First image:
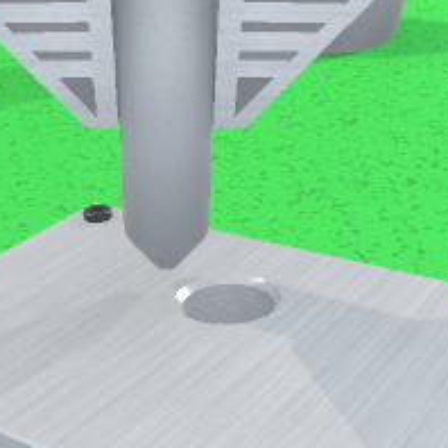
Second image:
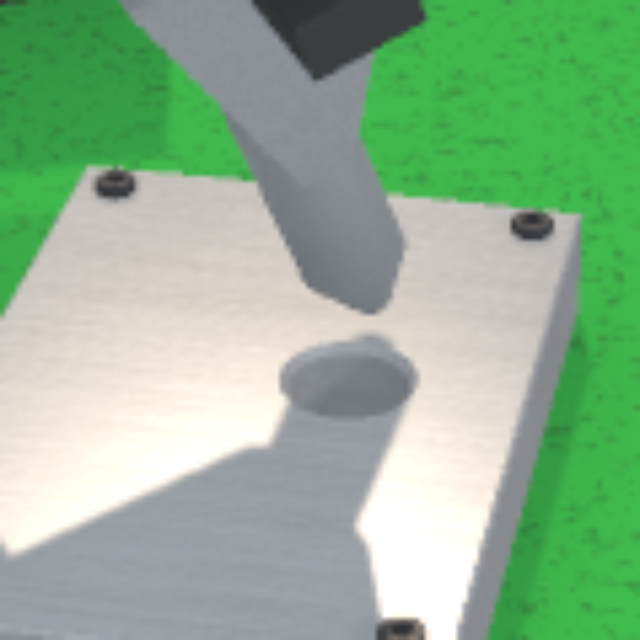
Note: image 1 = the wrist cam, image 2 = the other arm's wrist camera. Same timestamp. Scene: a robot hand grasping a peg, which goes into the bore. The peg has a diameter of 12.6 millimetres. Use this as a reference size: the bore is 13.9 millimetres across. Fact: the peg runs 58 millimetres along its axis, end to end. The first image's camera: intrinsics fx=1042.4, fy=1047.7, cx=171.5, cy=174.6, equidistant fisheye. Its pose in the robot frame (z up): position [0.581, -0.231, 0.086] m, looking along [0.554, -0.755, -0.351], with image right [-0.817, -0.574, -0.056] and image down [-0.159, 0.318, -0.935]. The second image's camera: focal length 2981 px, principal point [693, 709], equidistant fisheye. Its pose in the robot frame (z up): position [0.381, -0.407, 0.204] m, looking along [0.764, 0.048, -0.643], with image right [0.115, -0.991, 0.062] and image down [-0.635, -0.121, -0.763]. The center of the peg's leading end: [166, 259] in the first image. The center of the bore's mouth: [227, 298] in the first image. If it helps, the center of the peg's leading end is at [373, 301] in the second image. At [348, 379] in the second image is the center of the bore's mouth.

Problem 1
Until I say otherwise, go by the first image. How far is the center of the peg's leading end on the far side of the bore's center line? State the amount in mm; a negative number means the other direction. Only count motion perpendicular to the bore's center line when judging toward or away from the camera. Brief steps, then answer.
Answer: The first image: tip at [166, 259], bore at [227, 298]
The second image: tip at [373, 301], bore at [348, 379]
Let g be the gap along the axis, d the offset away from the first image's camera, and s the offset to the right in the first image
s ≈ -9.0 mm
In the first image it looks 6.3 mm out along the axis: 0.89 g + 0.46 d + 0.01 s = 6.3
In the second image it looks 3.0 mm across the axis (right is positive): 0.92 d + 0.39 s = 3.0
Solving: g = 3.5 mm, d = 7.1 mm
Final answer: 7.1

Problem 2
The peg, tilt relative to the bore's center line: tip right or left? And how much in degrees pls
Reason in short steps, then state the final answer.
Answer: Tip at [166, 259]
30 mm back along its center line: [165, 105]
If it were straight, that would be at [154, 69]
The difference has a component of 11.1 px right
At about 7.19 px/mm, that's 11.1 / 7.19 = 1.5 mm
Its top leans asin(1.5 / 30) = 3° that way, so its tip points left
Final answer: left, 3°

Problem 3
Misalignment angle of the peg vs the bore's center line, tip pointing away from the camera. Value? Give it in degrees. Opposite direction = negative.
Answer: 22
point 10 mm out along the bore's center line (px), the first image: [225, 236]
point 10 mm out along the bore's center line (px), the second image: [347, 305]
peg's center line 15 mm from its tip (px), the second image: [332, 211]
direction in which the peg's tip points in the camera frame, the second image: [0.24, 0.58, 0.78]
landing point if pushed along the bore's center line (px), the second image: [373, 326]
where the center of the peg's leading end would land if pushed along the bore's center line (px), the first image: [167, 280]

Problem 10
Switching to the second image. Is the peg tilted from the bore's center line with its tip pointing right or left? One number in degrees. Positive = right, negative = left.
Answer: 18

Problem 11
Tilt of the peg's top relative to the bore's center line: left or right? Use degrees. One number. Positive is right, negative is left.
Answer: -18
